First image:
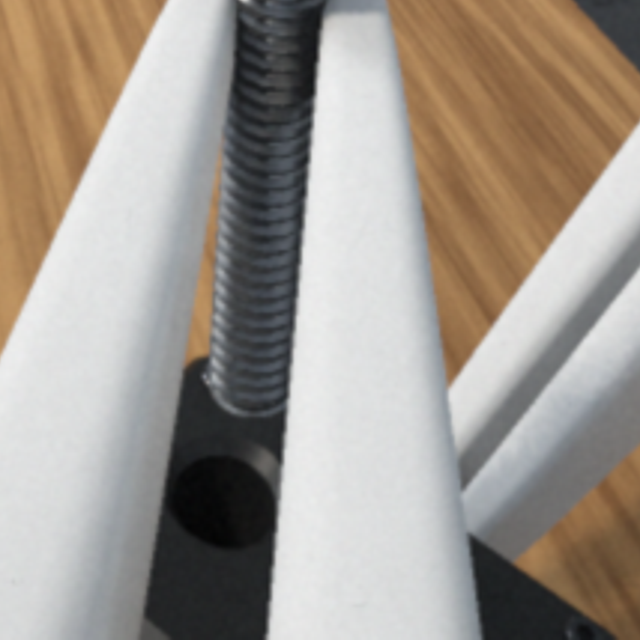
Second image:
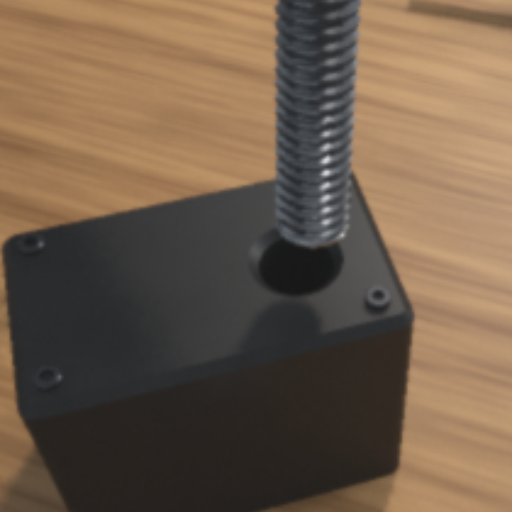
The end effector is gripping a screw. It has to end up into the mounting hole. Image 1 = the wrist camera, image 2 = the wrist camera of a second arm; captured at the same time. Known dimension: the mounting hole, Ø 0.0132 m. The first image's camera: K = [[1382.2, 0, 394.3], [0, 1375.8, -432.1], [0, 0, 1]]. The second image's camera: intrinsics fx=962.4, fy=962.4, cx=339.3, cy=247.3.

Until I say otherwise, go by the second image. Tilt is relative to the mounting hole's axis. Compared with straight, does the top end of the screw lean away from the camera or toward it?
away

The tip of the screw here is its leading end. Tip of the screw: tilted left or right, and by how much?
Left by 3°

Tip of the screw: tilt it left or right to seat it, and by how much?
Right by 3°

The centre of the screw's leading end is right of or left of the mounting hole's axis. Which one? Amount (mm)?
2.9 mm right

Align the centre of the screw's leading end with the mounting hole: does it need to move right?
no

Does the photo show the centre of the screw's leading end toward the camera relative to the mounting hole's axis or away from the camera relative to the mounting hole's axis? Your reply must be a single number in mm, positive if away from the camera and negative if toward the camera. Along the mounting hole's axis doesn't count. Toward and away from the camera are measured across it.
-3.3

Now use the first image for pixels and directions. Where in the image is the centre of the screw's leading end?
(255, 380)

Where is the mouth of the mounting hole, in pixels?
(228, 489)

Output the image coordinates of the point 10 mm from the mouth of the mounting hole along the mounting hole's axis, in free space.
(247, 422)

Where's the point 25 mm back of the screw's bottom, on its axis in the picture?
(266, 220)

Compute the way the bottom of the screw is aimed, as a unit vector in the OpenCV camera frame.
[-0.09, 0.95, 0.31]

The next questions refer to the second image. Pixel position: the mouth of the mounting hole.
(295, 259)

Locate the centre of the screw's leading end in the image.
(312, 226)

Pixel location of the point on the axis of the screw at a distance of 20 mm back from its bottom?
(314, 118)

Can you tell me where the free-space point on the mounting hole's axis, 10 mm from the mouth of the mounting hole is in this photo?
(293, 220)

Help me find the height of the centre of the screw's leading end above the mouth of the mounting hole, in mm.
12.1

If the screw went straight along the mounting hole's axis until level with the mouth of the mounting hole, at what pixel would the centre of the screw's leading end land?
(313, 273)

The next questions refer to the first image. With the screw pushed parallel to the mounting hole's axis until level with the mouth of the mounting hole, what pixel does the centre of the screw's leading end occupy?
(232, 460)
